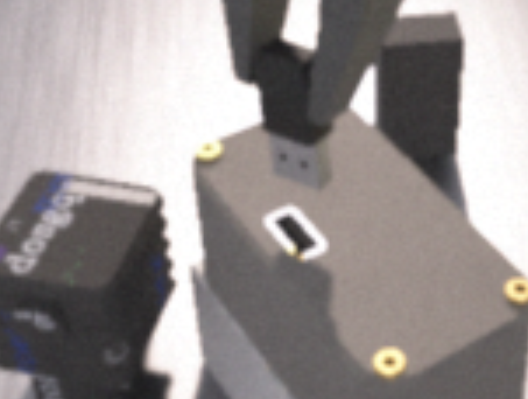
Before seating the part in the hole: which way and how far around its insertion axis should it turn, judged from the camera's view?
clockwise 22°
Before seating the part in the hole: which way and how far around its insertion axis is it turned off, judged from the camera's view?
counterclockwise 22°
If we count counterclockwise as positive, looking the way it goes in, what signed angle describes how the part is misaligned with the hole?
22°
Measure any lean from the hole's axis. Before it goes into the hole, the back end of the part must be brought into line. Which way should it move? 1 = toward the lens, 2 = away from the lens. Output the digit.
1
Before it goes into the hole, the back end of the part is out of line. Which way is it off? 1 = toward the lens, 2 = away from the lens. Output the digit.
2
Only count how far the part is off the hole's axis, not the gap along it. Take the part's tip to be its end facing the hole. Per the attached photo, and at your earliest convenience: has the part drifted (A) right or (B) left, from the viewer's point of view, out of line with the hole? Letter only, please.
A
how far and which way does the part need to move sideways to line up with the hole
2 mm left
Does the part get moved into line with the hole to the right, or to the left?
left
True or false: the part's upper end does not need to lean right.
false
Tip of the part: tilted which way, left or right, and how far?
3° to the right
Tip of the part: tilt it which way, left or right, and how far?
3° to the left
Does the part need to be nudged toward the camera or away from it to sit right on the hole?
Toward it
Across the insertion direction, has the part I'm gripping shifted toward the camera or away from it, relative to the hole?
It has shifted away from the camera.
